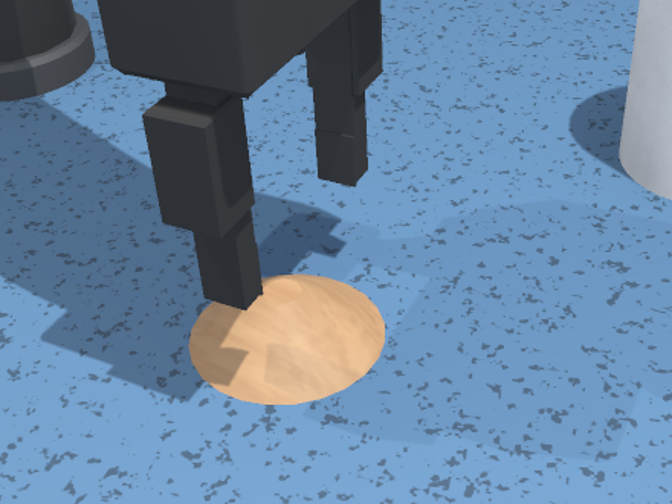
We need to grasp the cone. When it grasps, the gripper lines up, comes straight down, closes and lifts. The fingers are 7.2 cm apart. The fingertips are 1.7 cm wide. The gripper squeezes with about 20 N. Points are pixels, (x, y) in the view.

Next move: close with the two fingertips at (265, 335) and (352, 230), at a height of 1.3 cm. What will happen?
A finger hits the cone on the way in.
